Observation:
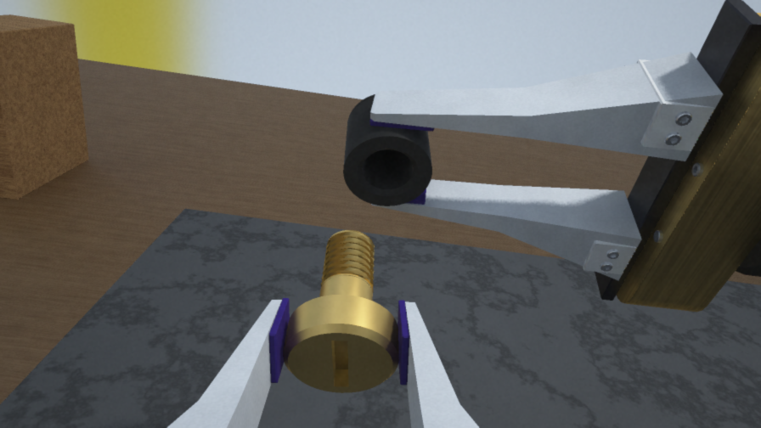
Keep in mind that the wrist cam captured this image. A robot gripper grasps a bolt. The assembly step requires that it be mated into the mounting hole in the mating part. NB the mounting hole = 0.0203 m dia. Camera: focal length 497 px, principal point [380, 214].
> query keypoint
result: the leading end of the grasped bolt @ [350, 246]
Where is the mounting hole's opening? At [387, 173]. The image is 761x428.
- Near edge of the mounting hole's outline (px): [388, 152]
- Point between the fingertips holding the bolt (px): [343, 320]
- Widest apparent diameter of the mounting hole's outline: 51 px
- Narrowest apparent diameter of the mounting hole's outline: 40 px
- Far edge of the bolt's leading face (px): [350, 262]
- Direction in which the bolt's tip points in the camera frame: [0.01, -0.64, 0.77]
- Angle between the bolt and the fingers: 24°
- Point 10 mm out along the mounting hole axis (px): [388, 189]
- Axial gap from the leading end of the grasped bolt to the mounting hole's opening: 15.8 mm
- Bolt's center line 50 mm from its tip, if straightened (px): [343, 355]
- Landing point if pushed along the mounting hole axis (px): [352, 219]
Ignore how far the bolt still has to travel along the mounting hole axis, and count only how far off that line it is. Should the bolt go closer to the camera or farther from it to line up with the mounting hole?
Closer
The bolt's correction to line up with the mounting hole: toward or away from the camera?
Toward
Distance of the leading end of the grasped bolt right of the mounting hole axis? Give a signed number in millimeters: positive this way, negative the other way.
-14.3
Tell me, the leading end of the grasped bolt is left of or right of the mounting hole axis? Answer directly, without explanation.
Left
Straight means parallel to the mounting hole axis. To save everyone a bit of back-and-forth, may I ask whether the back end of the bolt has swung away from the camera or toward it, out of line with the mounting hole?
Toward
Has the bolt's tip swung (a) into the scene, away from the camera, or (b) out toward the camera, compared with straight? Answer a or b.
a
